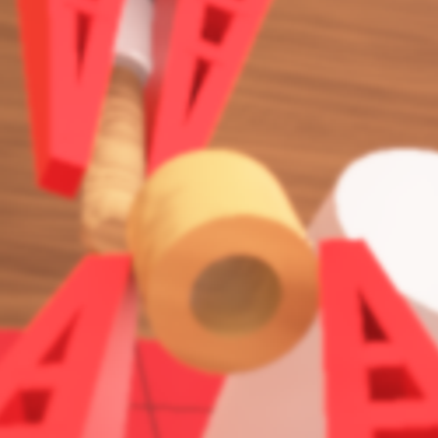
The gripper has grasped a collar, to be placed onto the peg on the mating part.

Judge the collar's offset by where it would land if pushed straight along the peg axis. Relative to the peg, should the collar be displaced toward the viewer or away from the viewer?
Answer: Away from the viewer
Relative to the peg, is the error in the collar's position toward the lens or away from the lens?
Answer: Toward the lens
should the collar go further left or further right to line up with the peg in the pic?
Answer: further left
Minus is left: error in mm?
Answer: 9.7 mm
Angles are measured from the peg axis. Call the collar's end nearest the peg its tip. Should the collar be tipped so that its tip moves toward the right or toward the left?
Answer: Its tip should move toward the right.
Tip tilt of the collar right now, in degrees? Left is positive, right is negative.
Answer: +7.2°
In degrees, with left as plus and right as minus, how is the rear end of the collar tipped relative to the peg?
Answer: -7.2°
